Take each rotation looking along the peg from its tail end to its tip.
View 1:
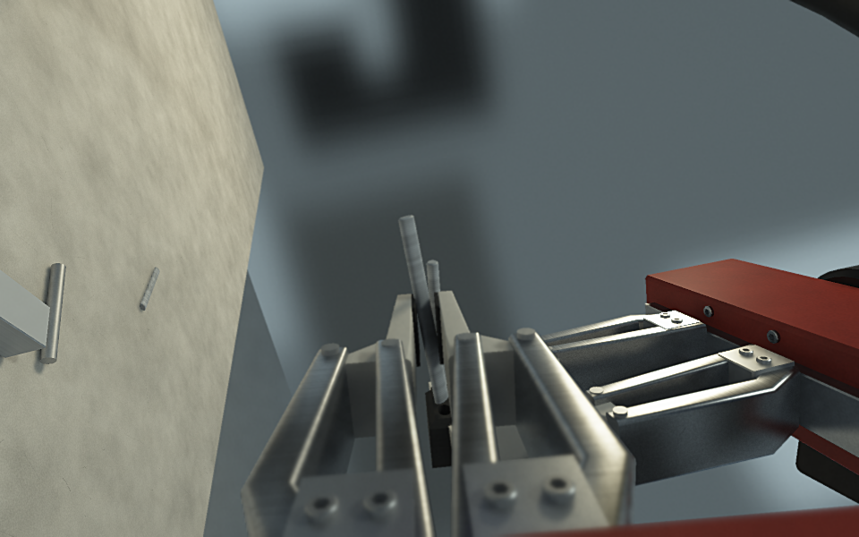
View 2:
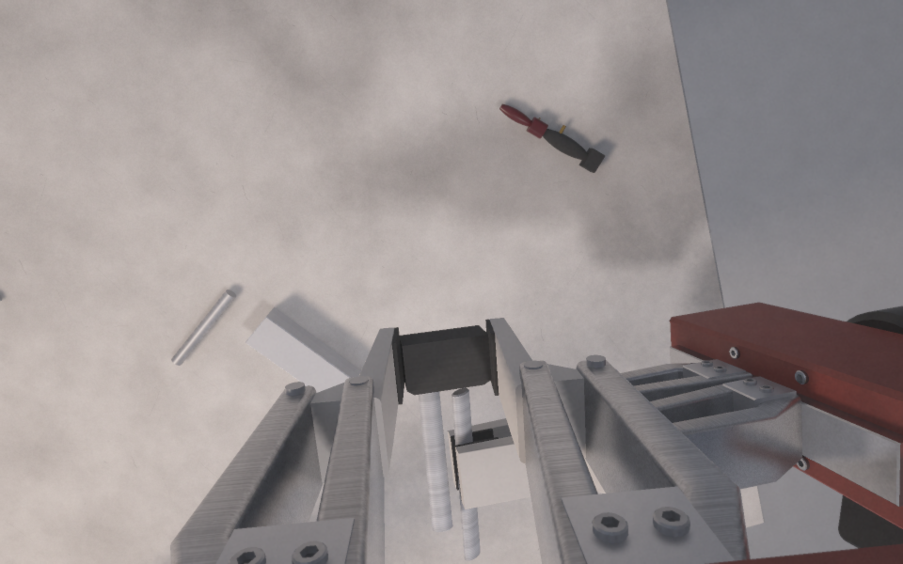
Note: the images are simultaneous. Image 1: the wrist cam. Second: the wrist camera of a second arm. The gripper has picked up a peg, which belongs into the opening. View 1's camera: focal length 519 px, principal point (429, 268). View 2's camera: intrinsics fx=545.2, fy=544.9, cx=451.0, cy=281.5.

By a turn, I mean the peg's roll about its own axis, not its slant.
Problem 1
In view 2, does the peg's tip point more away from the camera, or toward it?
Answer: Toward

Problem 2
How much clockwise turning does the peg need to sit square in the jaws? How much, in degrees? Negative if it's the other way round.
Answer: -30
